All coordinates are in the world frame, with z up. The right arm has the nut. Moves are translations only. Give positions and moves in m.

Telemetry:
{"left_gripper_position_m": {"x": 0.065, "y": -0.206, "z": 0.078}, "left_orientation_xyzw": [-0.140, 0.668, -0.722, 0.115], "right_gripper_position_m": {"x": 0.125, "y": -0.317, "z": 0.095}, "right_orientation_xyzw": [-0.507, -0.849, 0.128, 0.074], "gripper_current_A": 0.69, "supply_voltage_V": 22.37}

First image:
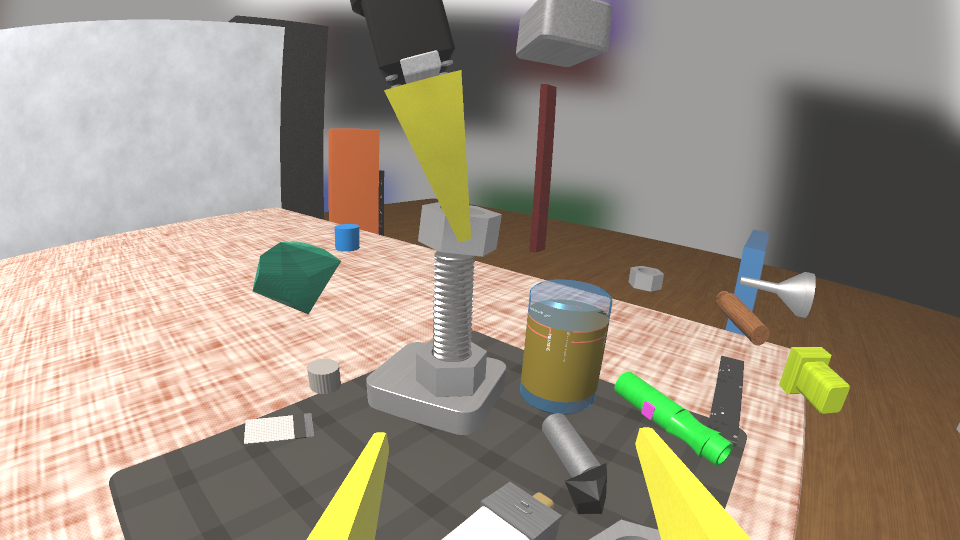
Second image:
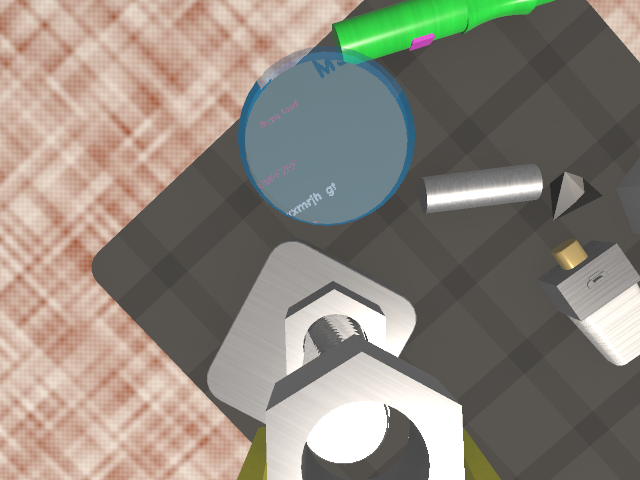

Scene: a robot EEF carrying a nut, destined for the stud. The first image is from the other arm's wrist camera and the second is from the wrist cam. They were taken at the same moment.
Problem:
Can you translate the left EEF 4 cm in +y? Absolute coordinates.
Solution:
{"x": 0.065, "y": -0.166, "z": 0.078}
